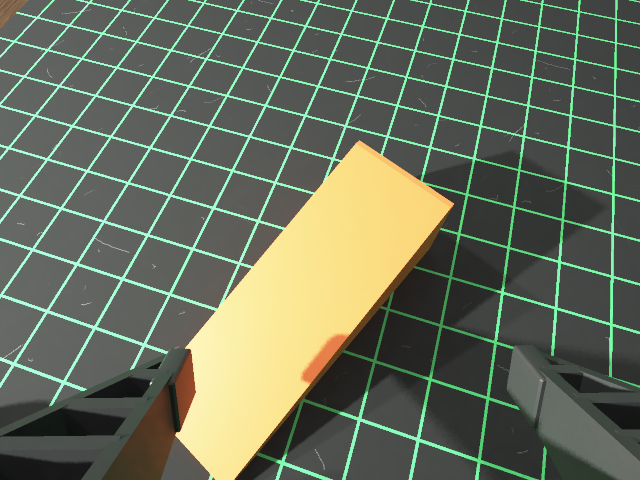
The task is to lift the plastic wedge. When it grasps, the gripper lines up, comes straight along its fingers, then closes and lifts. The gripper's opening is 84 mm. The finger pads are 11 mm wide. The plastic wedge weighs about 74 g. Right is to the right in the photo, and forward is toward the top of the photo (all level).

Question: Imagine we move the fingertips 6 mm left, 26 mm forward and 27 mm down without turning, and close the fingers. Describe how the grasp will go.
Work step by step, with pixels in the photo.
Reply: Open fingertips: (205, 308) and (445, 306)
Their height above the table: 9 mm
Way in: a finger hits the plastic wedge at (198, 336).
Answer: A finger hits the plastic wedge on the way in.

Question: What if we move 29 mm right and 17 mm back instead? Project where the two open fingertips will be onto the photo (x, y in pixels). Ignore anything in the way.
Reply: (301, 443) and (637, 439)

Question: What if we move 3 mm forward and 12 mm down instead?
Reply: (206, 368) and (490, 365)

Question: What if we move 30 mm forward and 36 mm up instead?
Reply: (171, 204) and (546, 202)

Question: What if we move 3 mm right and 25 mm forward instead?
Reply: (216, 283) and (502, 281)
